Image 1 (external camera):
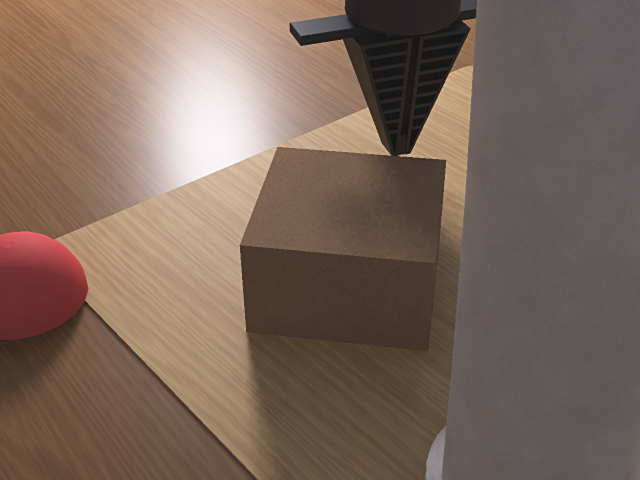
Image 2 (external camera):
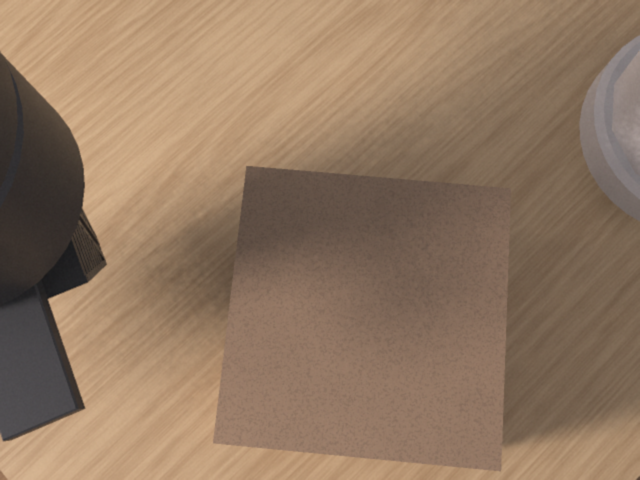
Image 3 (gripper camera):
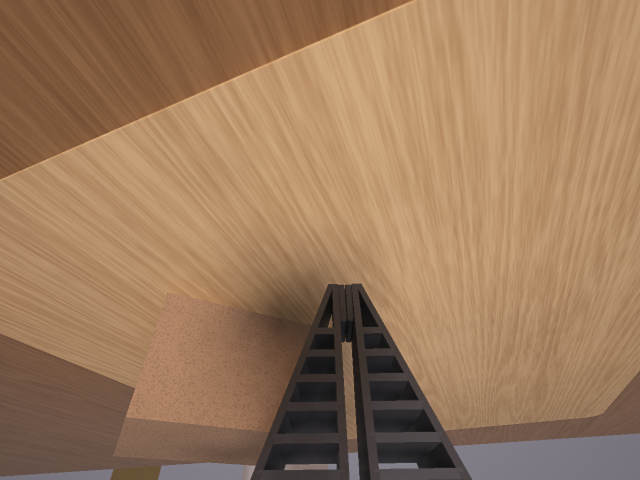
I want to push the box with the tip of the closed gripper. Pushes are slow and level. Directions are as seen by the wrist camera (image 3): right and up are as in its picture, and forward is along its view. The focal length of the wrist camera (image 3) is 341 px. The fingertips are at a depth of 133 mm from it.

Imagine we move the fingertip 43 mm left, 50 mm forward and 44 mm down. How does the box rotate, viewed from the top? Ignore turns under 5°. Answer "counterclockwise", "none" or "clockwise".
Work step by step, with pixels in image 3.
The push goes from (344, 296) to (256, 363).
In image 3, it goes mostly left.
The center of mass is at (225, 392). Projected to the push's height, it's at (227, 380).
The push's line passes through the center of mass.
Pushing left, through the center of mass, slides it with almost no turn.
Answer: none
